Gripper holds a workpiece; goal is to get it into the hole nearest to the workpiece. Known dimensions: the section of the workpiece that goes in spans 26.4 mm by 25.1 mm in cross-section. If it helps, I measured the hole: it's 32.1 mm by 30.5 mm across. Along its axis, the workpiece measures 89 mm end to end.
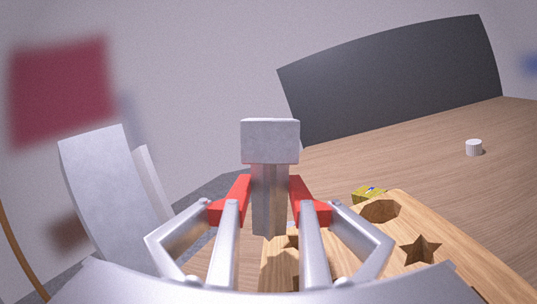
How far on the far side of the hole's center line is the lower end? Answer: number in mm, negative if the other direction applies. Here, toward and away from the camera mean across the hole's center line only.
-9
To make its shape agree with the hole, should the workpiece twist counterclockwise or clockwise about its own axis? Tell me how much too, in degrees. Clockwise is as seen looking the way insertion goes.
clockwise, 2 deg
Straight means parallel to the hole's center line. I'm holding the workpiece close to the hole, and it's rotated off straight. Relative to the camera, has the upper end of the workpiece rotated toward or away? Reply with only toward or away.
toward
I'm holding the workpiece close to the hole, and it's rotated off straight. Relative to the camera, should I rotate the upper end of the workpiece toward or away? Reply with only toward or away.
away
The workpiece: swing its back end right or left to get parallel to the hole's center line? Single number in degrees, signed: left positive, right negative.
19
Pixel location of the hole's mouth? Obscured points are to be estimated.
(298,240)
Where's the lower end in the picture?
(269,232)
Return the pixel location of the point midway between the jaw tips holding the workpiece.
(269,181)
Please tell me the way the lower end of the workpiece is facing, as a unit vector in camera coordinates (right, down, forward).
[-0.01, 0.98, 0.19]
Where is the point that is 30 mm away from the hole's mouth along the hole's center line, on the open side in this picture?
(289,212)
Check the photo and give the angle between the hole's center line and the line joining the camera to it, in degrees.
54 deg
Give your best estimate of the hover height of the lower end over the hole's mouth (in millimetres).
24 mm
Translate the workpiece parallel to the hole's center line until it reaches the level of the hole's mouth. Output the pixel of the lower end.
(278,254)
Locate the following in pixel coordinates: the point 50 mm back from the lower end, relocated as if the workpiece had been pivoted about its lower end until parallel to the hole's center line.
(246,177)
